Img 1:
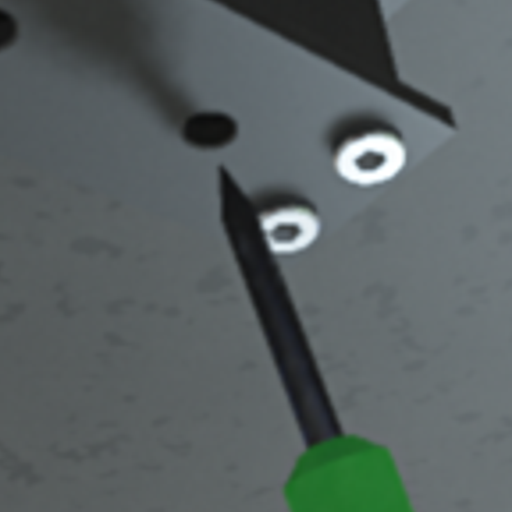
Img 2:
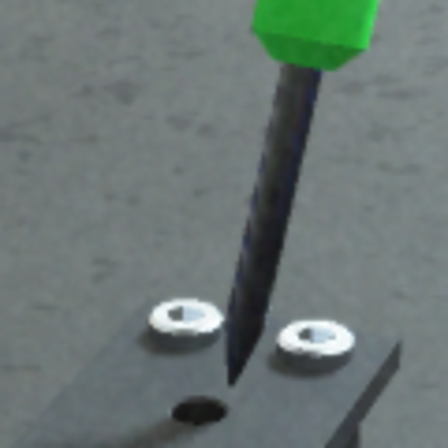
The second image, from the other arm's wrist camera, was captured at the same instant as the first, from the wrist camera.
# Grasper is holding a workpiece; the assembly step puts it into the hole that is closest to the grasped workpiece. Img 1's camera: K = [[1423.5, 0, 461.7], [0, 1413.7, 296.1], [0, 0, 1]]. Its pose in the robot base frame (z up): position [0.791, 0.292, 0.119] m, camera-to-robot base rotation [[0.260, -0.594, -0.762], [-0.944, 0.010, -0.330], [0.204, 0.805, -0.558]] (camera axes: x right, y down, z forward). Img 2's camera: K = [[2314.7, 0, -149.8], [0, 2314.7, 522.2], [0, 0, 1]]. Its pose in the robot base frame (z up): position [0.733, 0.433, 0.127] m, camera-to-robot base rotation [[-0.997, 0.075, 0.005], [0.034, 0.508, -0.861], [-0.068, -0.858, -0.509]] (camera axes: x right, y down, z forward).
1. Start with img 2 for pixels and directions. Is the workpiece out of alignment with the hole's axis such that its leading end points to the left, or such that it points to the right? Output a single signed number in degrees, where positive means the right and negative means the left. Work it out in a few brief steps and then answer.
Leading end at (231, 386)
20 mm back along its center line: (287, 132)
If it were straight, that would be at (235, 146)
The difference has a component of 53.6 px to the right
At about 13.51 px/mm, that's 53.6 / 13.51 = 4.0 mm
Its back end leans asin(4.0 / 20) = 12° that way, so its leading end points to the left
=> -12

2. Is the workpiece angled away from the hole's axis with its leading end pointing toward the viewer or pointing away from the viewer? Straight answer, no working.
Toward

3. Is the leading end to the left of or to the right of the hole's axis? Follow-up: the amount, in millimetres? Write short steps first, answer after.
Leading end at (231, 386), hole at (198, 410)
Gap along the axis ≈ 1.3 mm
Pushed straight in, it lands at (230, 400)
Its miss has a component of 32.4 px to the right
Scale that way ≈ 12.89 px/mm
Offset = 32.4 / 12.89 = 2.5 mm
=> 2.5 mm right

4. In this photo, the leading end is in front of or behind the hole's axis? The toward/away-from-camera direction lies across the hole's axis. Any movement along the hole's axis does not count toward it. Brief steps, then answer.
Img 2: leading end at (231, 386), hole at (198, 410)
Img 1: leading end at (220, 165), hole at (209, 131)
Let g be the gap along the axis, d the offset away from img 2's camera, and s the offset to the right in img 2
s ≈ 2.5 mm
In img 2 it looks 1.9 mm out along the axis: 0.88 g + 0.47 d = 1.9
In img 1 it looks 0.5 mm across the axis (right is positive): 0.92 d - 0.38 s = 0.5
Solving: g = 1.3 mm, d = 1.6 mm
=> Behind
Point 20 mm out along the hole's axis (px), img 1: (237, 332)
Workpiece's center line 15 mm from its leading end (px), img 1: (282, 329)
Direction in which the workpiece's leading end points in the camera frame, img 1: [-0.37, -0.90, 0.25]
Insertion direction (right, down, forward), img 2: [0.07, 0.86, 0.51]
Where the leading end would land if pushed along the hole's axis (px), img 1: (218, 154)

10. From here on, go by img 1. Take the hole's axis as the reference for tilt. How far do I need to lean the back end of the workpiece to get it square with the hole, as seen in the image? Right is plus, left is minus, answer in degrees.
-12°

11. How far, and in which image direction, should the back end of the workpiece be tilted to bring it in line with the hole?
12° to the left
